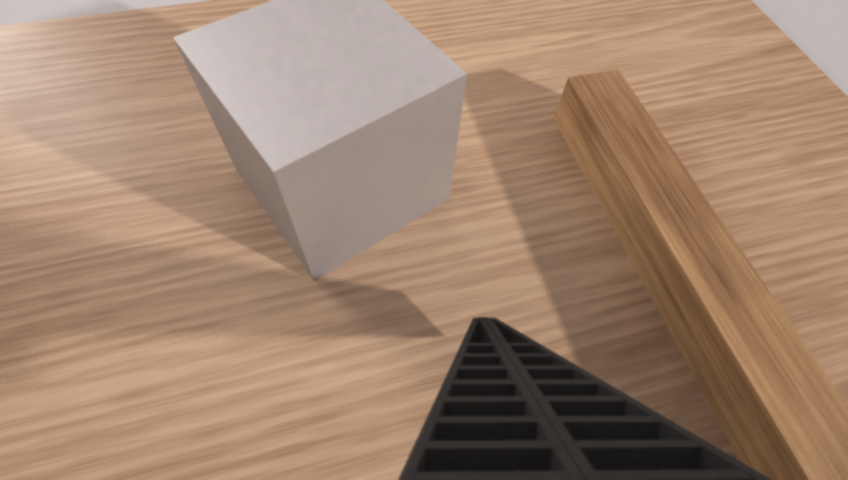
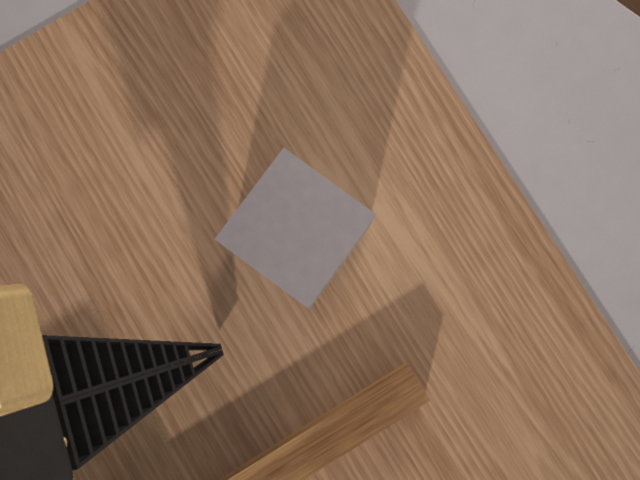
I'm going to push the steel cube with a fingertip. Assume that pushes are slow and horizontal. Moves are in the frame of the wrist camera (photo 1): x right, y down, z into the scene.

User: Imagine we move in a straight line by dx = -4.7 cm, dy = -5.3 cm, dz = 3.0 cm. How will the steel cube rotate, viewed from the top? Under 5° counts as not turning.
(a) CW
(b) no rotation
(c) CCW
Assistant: b

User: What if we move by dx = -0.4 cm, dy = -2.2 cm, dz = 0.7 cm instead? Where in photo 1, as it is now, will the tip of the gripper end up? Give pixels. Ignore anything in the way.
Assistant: (467, 262)
